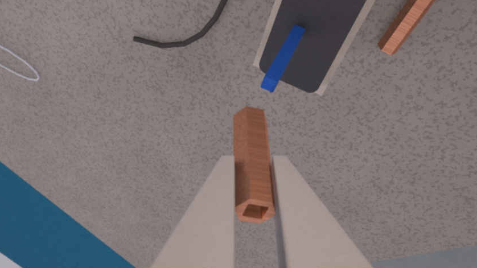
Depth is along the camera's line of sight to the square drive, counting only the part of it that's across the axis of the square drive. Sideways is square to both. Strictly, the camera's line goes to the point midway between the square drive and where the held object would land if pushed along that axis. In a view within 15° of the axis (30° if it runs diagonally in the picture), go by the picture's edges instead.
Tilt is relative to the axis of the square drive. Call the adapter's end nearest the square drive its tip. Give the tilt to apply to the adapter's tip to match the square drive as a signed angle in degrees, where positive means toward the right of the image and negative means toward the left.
+20°
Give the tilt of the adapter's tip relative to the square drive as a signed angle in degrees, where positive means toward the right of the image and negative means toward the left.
-20°
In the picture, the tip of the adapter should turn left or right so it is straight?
right
